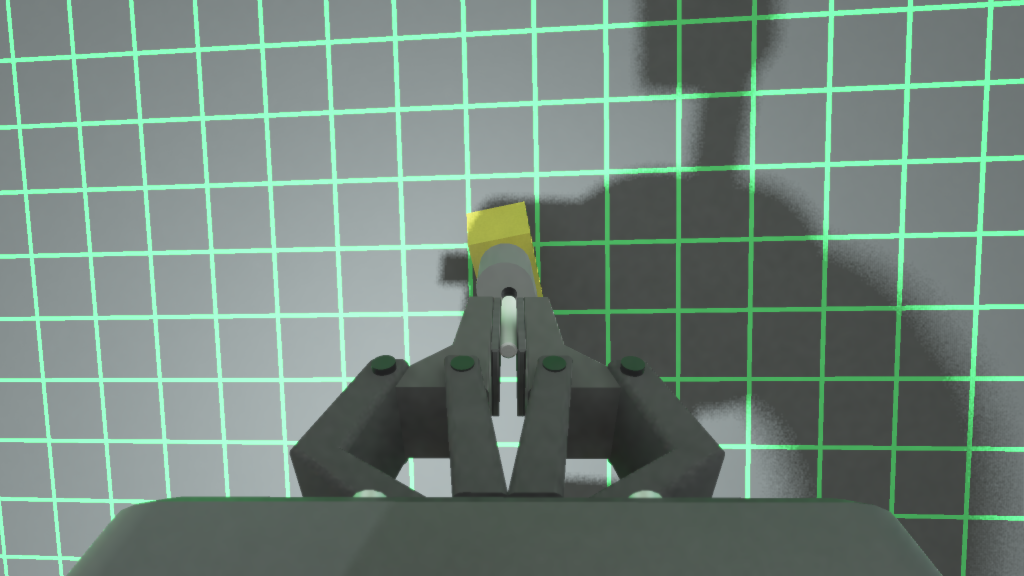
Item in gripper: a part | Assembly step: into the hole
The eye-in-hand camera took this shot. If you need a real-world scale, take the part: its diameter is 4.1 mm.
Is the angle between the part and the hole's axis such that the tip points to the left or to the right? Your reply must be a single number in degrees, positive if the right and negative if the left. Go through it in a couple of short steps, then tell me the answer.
Tip at (509, 301)
30 mm back along its center line: (508, 349)
If it were straight, that would be at (508, 359)
The difference has a component of 0.3 px to the left
At about 4.31 px/mm, that's 0.3 / 4.31 = 0.1 mm
Its rear end leans asin(0.1 / 30) = 0° that way
Answer: 0
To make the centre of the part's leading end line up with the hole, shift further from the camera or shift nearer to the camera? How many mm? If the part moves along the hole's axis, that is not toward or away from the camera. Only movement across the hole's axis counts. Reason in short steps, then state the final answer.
Tip at (509, 301), hole at (509, 294)
Gap along the axis ≈ 7.5 mm
Pushed straight in, it lands at (509, 290)
Its miss has a component of 3.5 px nearer to the camera
Scale that way ≈ 2.94 px/mm
Offset = 3.5 / 2.94 = 1.2 mm
Answer: Further, 1.2 mm
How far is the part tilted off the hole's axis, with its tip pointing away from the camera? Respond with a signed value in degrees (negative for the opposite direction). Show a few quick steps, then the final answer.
If it were straight, the part would be seen about 27° from end-on
It's seen about 21° from end-on
Its rear end leans 27 - 21 = 6° nearer to the camera, so its tip points further from the camera
Answer: 6
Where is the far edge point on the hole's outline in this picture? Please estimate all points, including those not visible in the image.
(509, 301)
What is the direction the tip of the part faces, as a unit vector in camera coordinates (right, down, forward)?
[0.00, -0.34, 0.94]
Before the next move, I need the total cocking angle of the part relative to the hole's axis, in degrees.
5°
